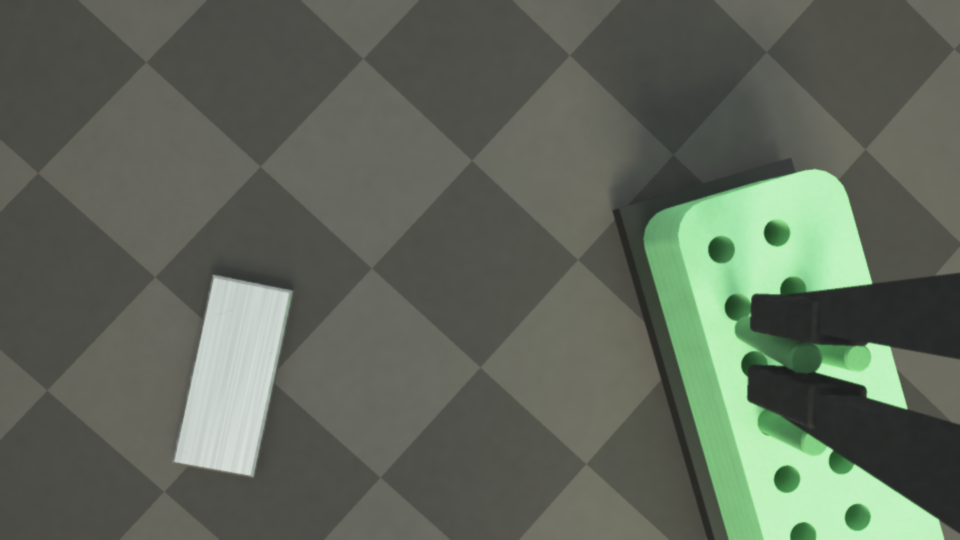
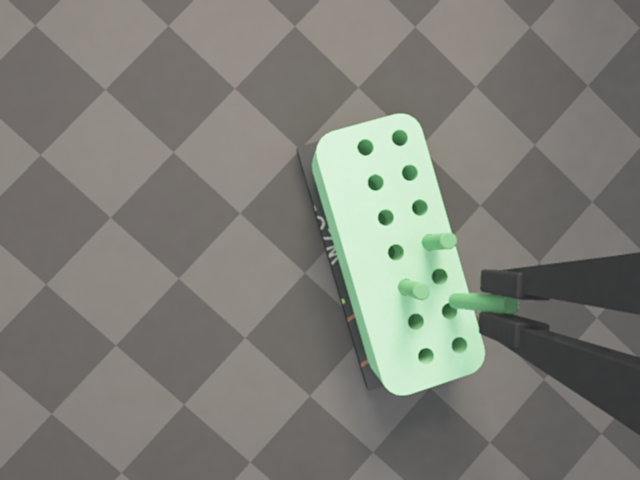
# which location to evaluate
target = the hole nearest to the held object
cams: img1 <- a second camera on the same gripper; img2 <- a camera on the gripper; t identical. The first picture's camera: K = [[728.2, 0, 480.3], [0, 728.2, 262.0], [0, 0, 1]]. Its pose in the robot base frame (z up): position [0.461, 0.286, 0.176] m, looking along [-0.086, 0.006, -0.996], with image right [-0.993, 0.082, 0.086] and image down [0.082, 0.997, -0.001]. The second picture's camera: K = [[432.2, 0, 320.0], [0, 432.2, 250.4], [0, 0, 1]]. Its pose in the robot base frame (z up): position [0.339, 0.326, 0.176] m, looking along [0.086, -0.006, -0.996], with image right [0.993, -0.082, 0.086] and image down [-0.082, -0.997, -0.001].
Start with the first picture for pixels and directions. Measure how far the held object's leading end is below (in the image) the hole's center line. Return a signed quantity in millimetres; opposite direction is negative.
4.1

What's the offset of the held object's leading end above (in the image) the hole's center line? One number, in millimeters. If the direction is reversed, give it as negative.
-4.1

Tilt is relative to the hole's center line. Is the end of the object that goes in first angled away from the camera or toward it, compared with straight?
away
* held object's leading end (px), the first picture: (747, 329)
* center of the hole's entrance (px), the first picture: (737, 307)
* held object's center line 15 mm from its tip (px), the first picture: (773, 342)
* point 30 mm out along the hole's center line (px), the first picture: (816, 318)
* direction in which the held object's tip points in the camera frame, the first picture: [0.04, -0.07, 1.00]
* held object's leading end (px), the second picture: (455, 300)
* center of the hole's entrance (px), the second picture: (449, 311)
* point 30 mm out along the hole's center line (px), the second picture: (490, 325)
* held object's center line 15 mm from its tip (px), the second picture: (480, 302)
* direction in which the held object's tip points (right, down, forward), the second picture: [-0.21, 0.08, 0.97]
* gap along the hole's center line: 4.5 mm
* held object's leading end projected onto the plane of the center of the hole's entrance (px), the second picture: (450, 299)
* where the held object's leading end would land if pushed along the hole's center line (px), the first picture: (737, 327)

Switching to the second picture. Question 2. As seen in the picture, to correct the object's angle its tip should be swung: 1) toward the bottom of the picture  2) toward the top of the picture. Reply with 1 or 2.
2

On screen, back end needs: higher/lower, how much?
Lower, 6°

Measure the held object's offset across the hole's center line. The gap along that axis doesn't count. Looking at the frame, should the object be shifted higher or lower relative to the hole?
Lower

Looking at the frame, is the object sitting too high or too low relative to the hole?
Too high
